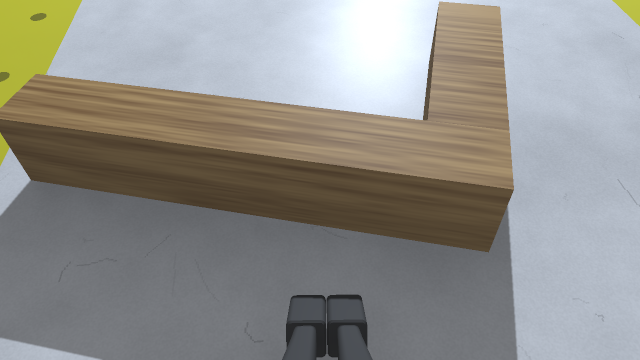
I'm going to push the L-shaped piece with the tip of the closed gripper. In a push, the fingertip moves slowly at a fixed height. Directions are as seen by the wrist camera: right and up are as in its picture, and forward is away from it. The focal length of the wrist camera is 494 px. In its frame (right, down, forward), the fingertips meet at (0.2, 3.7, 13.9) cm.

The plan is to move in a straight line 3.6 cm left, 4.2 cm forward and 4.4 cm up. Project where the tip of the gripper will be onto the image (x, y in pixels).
(226, 161)

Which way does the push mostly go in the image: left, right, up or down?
up

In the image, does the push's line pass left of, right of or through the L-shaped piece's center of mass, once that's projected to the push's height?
Left of it

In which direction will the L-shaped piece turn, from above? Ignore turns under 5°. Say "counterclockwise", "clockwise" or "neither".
clockwise
